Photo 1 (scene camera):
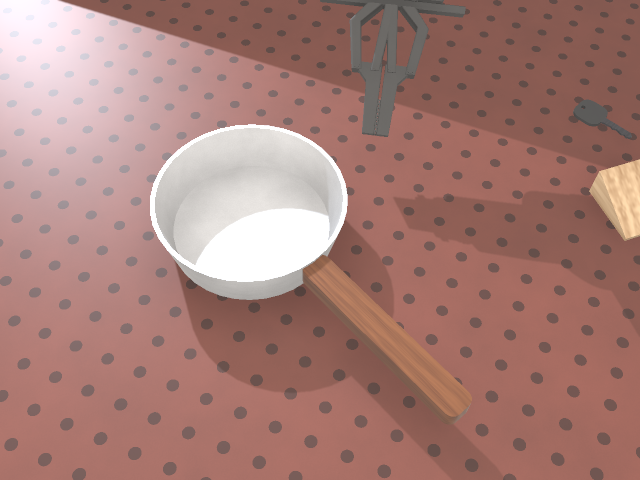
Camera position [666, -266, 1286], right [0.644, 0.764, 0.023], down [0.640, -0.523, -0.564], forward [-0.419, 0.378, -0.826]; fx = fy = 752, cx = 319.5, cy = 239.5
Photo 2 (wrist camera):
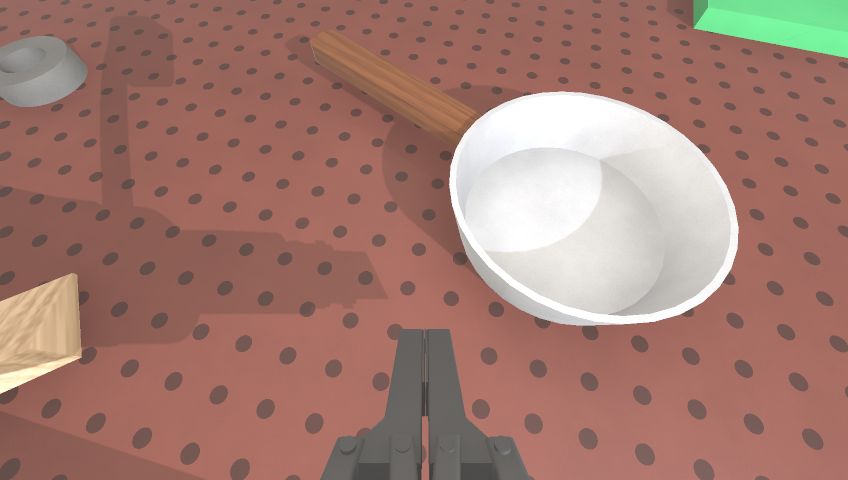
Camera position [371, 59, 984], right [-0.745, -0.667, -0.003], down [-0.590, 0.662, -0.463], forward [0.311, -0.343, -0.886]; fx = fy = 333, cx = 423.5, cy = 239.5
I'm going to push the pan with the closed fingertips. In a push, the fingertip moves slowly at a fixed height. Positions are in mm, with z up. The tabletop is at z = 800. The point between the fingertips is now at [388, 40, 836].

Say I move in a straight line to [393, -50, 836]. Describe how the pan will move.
It slides along with almost no turn.

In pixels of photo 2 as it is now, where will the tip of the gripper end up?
[530, 207]
